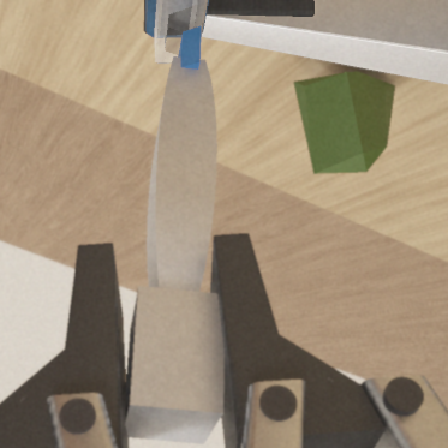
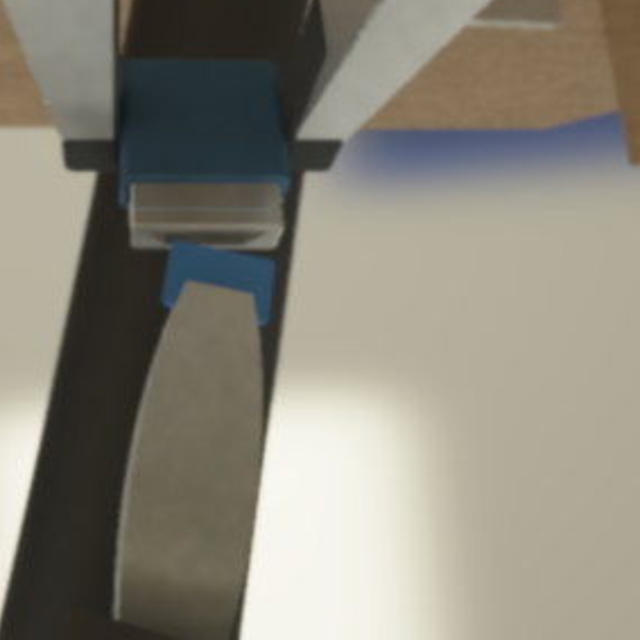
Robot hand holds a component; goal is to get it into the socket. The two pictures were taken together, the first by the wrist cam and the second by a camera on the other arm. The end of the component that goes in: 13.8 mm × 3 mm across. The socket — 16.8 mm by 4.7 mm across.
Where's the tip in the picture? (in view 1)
(187, 52)
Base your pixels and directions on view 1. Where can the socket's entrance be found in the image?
(180, 33)
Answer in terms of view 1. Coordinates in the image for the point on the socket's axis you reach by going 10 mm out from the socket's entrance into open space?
(182, 83)
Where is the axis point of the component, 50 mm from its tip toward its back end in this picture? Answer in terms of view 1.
(175, 305)
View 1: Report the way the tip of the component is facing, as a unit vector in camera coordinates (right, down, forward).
[0.07, -0.89, 0.45]
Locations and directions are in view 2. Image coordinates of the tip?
(221, 252)
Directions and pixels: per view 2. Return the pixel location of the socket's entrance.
(205, 238)
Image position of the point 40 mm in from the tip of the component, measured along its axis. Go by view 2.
(174, 590)
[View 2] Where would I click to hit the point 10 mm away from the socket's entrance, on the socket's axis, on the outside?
(209, 310)
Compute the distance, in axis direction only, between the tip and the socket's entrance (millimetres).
2.6 mm
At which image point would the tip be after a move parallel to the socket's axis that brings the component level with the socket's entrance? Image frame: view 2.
(220, 234)
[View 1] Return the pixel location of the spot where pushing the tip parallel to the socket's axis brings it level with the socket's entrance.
(186, 39)
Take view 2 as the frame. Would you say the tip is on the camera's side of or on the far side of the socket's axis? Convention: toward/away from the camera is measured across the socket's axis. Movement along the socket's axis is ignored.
camera's side
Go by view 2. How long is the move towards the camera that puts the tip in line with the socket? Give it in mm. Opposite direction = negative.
-1.1
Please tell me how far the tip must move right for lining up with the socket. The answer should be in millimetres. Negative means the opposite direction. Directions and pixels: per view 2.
-2.0
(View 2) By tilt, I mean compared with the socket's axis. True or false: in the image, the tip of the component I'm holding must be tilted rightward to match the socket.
False
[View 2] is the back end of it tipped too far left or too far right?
left
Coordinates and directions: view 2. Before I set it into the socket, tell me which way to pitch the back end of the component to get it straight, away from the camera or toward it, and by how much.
Toward the camera by 4°
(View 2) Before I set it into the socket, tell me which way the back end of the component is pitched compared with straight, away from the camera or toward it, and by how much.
Away from the camera by 4°
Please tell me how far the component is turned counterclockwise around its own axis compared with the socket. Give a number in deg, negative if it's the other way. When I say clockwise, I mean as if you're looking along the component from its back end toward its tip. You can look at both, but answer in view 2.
-3
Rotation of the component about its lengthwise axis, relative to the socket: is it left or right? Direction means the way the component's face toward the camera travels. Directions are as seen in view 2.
right
